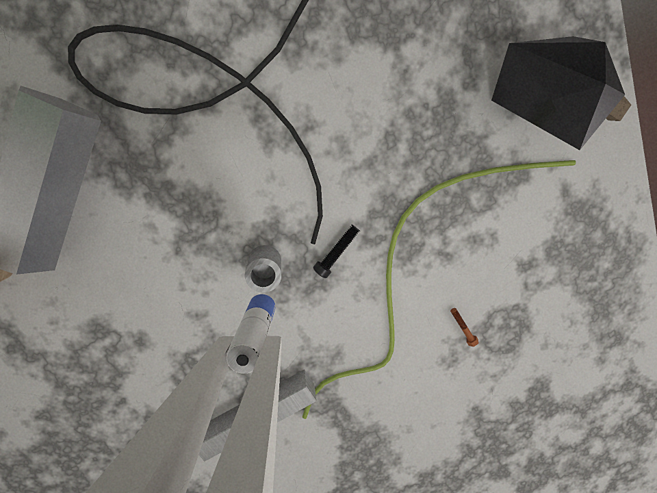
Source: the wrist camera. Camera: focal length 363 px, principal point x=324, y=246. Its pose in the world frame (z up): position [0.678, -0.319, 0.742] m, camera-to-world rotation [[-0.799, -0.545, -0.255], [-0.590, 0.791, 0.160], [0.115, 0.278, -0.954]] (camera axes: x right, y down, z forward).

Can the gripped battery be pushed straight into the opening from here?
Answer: No. Tilt the gripped battery's back end 6° to the right, pivoting on its tip. Shift the gripped battery 0.0016 m to the left and 0.0065 m toward the viewer. Then push it straight in.
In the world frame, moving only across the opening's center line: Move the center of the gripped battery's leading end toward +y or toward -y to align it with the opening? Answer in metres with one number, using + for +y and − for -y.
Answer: -0.0050
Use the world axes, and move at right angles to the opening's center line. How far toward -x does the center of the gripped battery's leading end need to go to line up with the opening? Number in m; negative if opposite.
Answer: -0.0044
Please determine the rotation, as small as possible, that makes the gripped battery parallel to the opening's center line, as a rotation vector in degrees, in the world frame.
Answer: [4, -5, 0]
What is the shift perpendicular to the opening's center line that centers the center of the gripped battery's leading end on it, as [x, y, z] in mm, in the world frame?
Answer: [4.4, -5.0, 0.0]
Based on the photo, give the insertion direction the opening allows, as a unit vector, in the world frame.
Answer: [0.00, 0.00, -1.00]
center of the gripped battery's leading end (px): x=262, y=305
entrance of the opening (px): x=263, y=275
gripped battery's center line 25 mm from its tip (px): x=254, y=328
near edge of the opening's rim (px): x=264, y=264
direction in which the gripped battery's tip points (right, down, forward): [0.00, -0.29, 0.96]
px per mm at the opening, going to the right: 1.6
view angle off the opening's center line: 21°
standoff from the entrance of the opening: 0.0290 m
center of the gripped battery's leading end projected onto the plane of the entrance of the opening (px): x=264, y=285
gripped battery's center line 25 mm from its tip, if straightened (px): x=260, y=328
